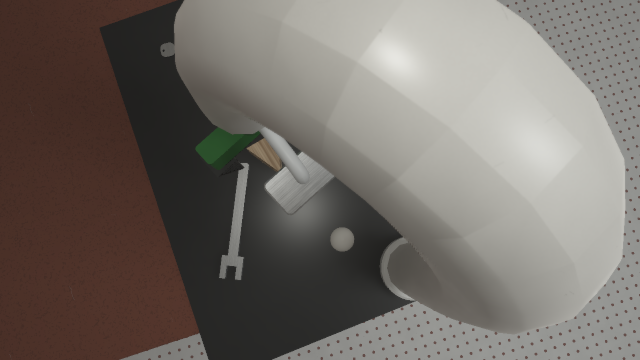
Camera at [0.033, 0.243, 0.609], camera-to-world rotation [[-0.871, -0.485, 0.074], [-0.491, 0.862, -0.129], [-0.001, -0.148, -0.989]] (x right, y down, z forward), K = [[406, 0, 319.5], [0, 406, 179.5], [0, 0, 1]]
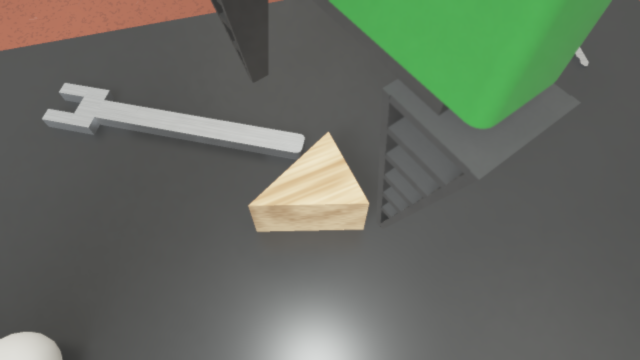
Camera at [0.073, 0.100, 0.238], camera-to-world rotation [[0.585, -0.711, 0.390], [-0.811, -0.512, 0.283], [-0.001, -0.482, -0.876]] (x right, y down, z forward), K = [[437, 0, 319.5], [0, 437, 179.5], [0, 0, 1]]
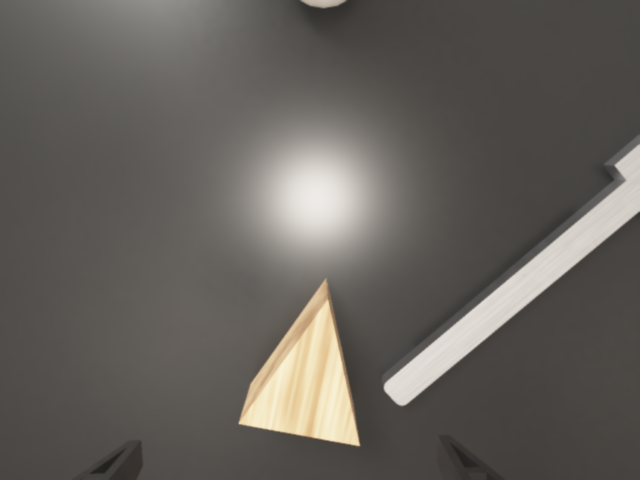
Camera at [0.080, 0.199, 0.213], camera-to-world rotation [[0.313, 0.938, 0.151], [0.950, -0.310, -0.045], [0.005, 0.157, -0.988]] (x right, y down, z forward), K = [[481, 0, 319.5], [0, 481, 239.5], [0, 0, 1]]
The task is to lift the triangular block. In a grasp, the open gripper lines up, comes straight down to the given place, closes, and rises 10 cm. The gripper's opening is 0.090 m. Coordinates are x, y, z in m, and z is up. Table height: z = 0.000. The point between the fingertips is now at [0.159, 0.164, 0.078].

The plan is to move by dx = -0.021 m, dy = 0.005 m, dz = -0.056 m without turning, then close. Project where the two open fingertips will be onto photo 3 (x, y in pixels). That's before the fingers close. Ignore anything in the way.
[183, 323] and [401, 320]

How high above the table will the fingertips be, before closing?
0.022 m

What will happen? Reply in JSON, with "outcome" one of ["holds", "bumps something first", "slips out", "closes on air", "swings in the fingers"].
{"outcome": "holds"}

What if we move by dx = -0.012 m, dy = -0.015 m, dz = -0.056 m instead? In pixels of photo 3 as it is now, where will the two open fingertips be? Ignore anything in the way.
[146, 358] and [361, 355]

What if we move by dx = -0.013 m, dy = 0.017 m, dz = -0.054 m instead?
[217, 335] and [436, 331]

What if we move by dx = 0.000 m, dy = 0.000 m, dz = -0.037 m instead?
[177, 394] and [413, 390]

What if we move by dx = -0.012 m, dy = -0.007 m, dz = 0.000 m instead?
[107, 425] and [405, 420]

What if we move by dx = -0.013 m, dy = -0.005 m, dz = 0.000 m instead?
[111, 420] and [409, 415]
